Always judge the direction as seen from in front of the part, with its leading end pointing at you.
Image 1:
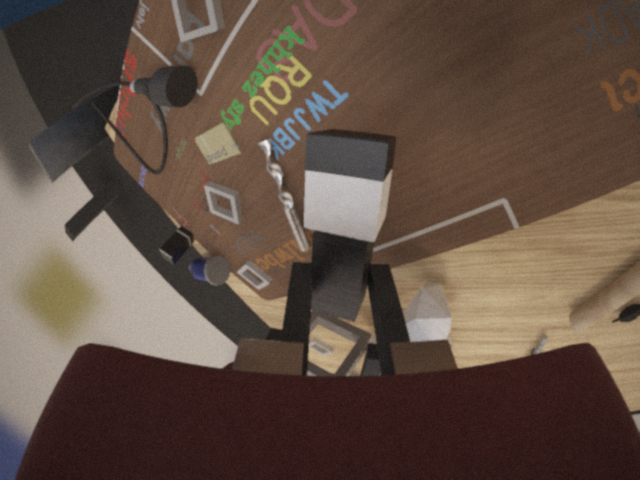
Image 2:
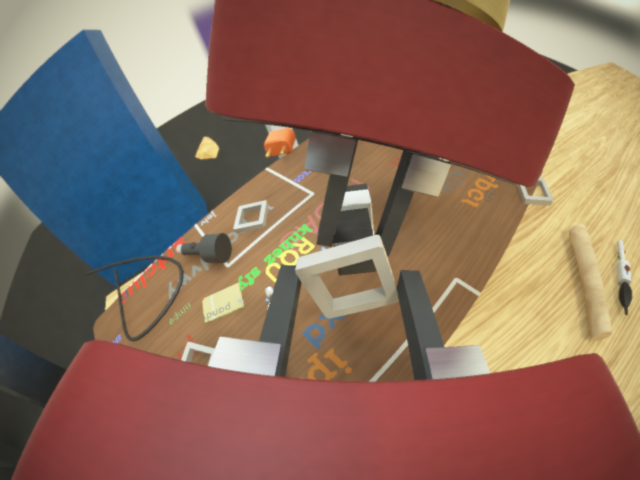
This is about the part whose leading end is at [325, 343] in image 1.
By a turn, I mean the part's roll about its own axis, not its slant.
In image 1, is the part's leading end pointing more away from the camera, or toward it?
Toward

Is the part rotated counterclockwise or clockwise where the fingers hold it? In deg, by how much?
23.1° clockwise
